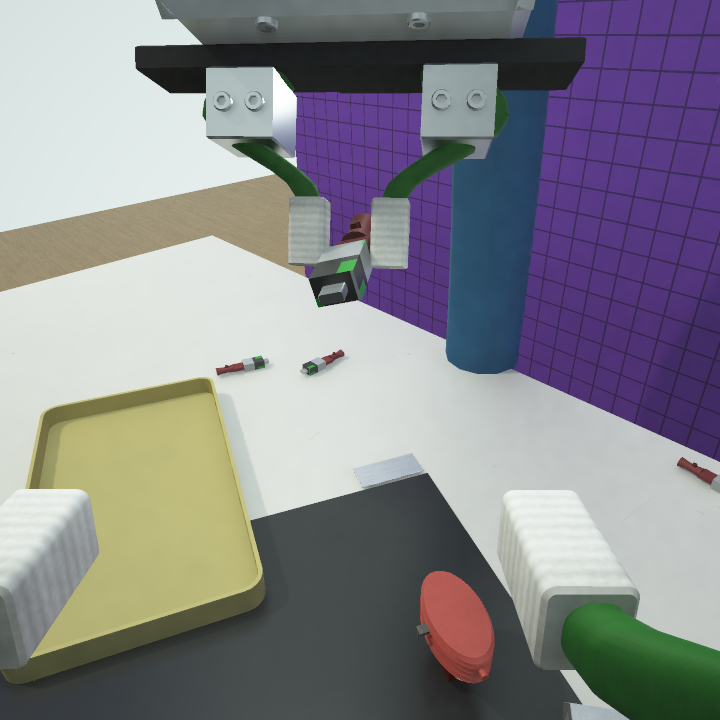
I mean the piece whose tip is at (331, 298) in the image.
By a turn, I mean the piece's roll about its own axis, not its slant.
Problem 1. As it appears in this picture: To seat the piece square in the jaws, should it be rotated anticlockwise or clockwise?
clockwise
